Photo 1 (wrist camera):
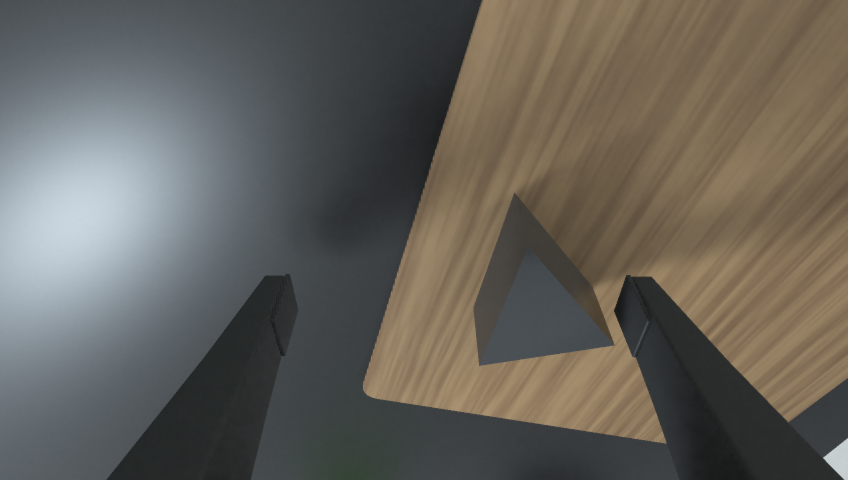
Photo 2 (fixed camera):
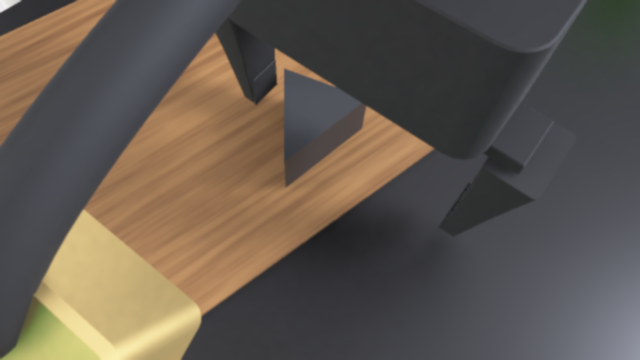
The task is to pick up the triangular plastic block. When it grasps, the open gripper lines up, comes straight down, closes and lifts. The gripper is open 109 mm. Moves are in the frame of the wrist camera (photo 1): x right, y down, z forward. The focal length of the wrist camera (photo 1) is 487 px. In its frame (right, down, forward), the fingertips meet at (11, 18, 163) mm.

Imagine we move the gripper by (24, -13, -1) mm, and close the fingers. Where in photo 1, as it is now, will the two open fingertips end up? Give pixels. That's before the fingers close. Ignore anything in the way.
(365, 253) and (693, 254)

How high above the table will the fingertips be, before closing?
7 mm

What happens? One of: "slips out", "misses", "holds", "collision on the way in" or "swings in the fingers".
holds
